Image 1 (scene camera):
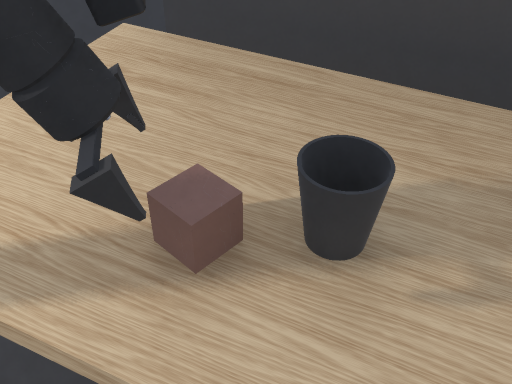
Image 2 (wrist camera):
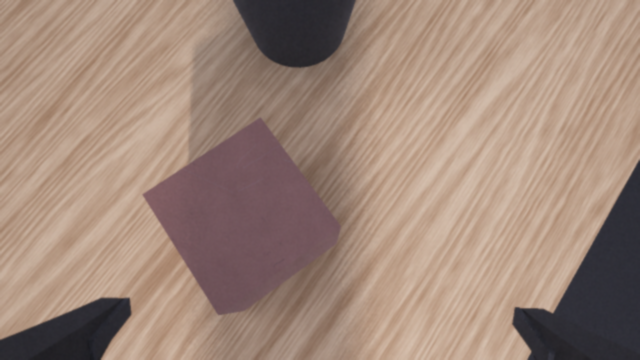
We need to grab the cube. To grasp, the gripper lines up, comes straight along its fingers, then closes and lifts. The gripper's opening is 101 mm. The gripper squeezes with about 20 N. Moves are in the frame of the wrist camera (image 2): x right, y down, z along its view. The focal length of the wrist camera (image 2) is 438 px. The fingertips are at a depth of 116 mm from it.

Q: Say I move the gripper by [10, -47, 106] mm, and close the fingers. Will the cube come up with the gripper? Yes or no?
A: No

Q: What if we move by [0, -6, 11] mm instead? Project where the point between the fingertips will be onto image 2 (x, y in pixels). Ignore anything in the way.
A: [321, 279]

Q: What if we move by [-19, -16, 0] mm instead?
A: [250, 250]

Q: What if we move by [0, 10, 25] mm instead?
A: [321, 318]
